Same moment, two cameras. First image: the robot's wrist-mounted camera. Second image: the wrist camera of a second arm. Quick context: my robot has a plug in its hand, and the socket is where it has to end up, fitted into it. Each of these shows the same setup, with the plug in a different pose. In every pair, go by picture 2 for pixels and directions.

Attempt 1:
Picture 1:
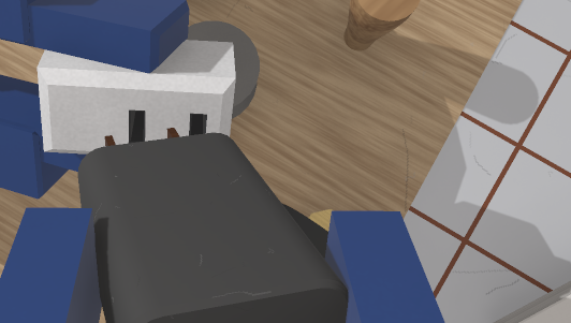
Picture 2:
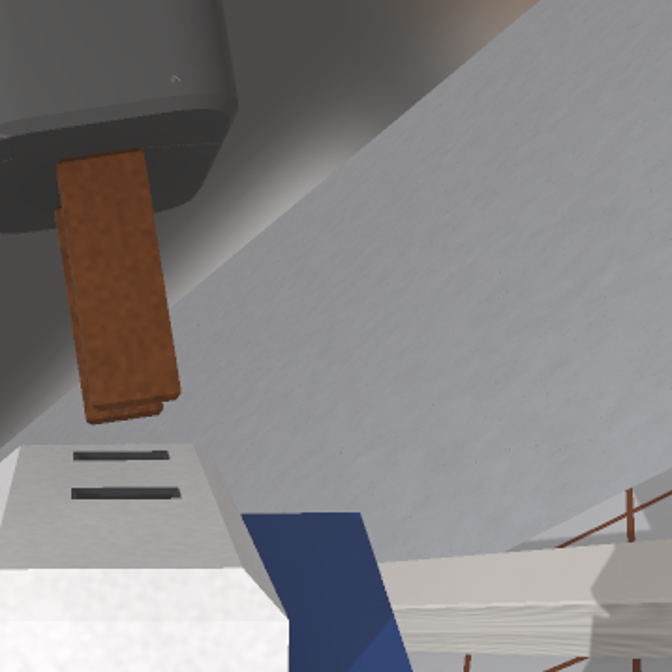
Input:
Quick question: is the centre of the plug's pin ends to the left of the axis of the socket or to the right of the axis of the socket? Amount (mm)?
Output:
right, 0.6 mm

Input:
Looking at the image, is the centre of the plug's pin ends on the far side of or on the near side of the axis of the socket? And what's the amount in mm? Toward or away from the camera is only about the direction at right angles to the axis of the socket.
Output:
near side, 5.2 mm

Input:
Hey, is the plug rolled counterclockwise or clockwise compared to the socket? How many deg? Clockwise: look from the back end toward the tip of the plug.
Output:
counterclockwise, 3°

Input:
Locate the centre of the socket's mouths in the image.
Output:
[123, 473]

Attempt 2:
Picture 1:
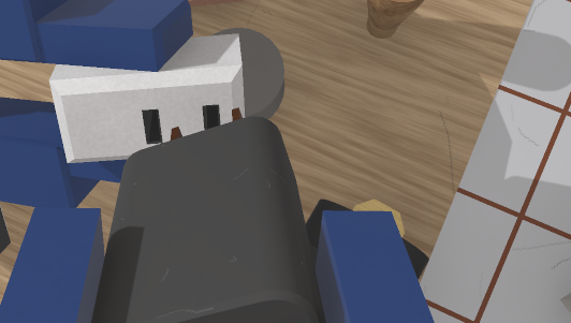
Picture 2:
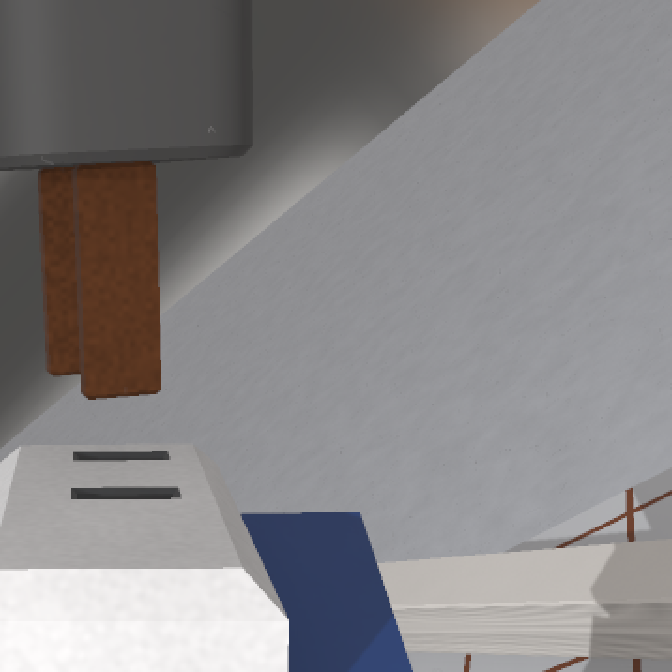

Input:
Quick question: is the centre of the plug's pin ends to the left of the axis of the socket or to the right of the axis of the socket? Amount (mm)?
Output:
left, 1.8 mm

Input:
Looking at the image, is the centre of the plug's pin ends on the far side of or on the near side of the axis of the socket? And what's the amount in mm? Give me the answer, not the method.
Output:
far side, 6.0 mm

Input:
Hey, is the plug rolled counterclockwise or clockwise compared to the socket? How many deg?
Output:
counterclockwise, 15°

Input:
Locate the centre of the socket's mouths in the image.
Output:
[123, 473]

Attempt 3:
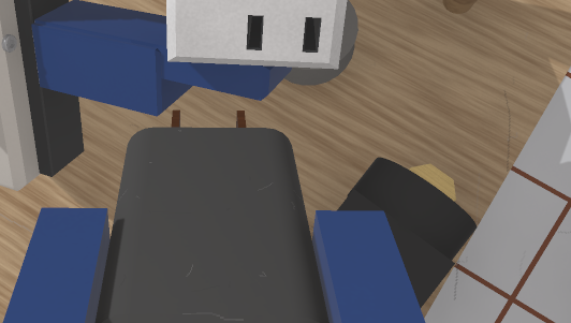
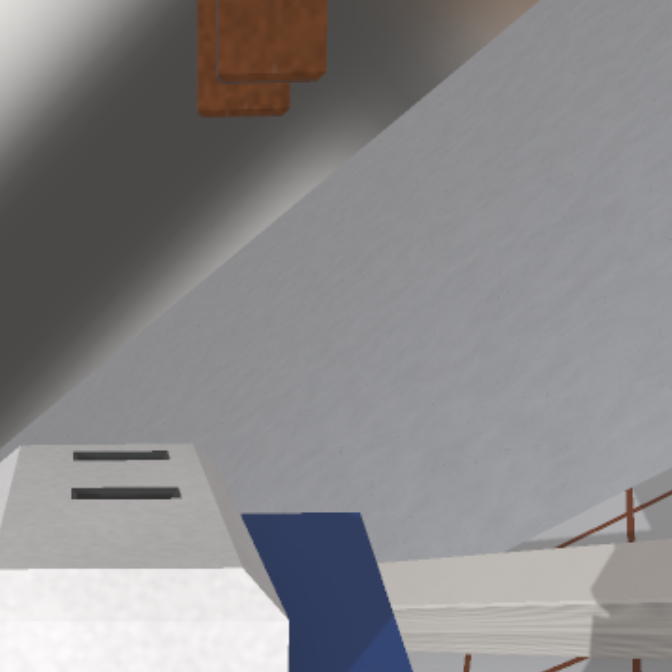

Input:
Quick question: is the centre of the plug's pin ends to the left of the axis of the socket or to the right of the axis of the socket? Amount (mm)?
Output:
right, 9.3 mm

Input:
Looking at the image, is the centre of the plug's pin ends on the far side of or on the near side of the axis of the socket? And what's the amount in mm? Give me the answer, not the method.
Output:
near side, 13.4 mm

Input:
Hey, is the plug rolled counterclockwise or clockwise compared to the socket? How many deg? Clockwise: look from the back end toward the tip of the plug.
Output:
0°

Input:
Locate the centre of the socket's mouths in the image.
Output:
[123, 473]
